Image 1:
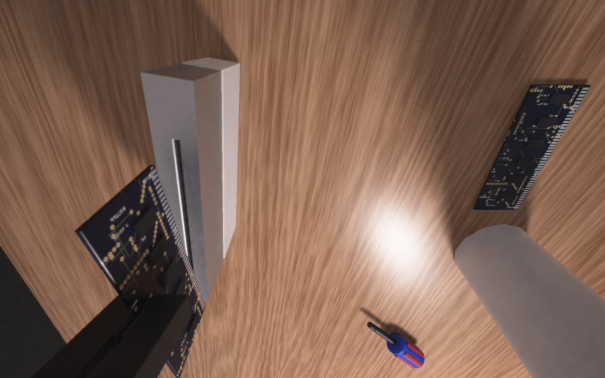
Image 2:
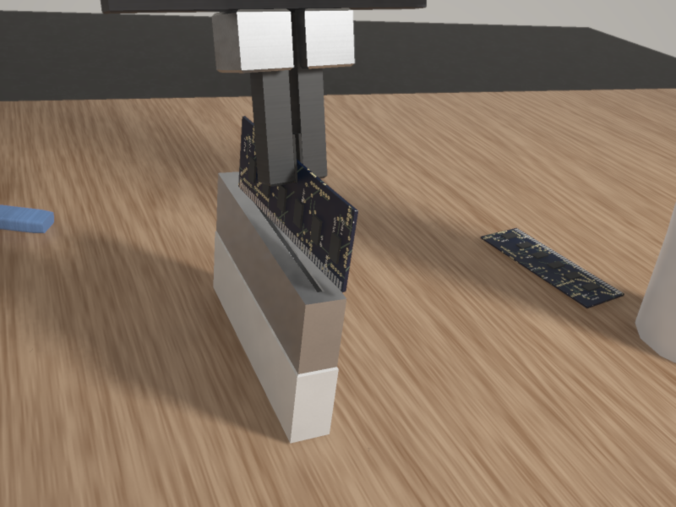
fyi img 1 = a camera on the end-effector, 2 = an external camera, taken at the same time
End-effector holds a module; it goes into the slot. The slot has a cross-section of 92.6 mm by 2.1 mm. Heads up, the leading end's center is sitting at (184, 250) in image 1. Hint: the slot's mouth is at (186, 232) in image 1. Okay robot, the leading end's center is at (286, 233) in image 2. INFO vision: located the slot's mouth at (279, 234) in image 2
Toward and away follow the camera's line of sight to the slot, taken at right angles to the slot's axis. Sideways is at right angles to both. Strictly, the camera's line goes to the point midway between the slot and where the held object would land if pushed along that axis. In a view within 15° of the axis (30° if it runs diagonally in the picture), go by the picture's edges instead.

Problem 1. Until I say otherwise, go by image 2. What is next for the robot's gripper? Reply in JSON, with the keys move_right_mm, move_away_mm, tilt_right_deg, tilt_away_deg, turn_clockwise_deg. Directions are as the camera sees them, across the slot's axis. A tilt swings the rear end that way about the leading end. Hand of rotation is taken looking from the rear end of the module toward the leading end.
{"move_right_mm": -2.7, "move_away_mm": 7.1, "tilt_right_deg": 0, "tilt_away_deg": 2, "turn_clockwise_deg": 8}
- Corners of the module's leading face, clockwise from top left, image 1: (152, 169), (156, 170), (205, 303), (202, 303)
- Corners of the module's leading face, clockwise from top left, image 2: (240, 189), (243, 188), (342, 288), (339, 289)
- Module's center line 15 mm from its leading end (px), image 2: (289, 202)
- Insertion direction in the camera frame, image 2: [-0.11, 0.87, 0.48]
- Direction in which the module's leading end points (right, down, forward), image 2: [-0.12, 0.85, 0.51]
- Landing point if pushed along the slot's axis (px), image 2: (285, 242)
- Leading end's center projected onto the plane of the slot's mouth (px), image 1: (187, 244)
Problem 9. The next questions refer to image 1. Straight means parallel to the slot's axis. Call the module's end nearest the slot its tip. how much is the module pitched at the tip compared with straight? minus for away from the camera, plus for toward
+2°
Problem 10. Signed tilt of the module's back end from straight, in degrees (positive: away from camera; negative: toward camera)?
+2°
